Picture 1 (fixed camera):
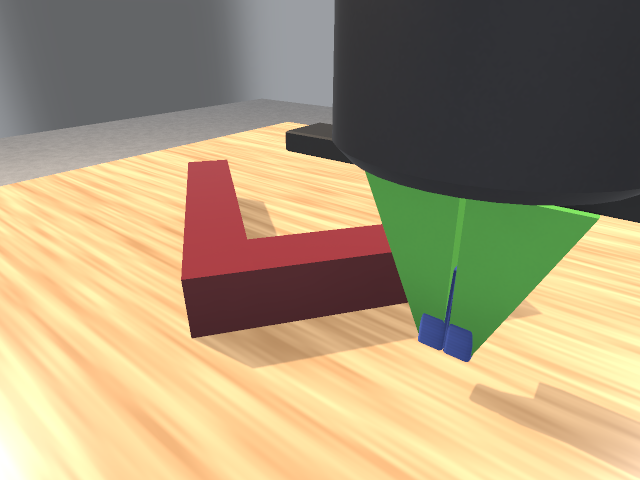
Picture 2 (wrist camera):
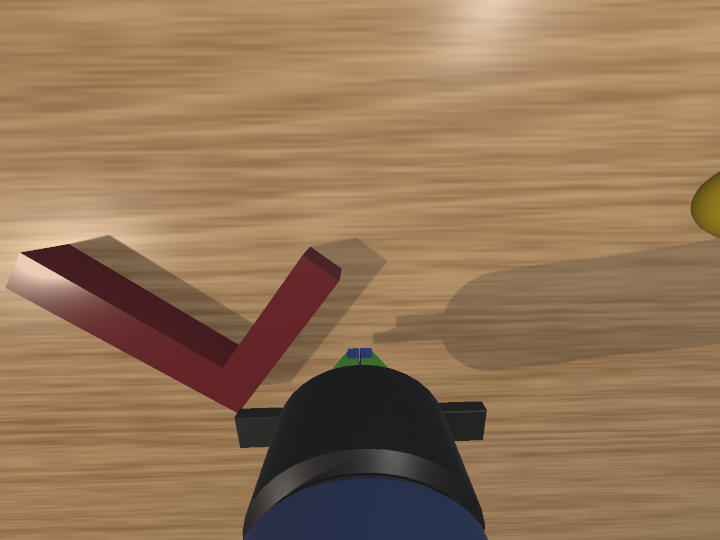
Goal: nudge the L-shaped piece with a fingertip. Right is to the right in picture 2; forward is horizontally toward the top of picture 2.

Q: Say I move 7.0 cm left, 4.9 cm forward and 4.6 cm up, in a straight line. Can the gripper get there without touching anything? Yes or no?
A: Yes

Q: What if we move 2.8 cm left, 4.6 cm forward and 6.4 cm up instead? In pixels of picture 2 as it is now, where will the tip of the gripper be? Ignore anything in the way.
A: (283, 345)

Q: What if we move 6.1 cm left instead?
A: (264, 354)

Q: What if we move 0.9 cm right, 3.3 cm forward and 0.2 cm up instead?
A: (374, 307)

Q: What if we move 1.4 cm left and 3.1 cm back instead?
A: (339, 393)
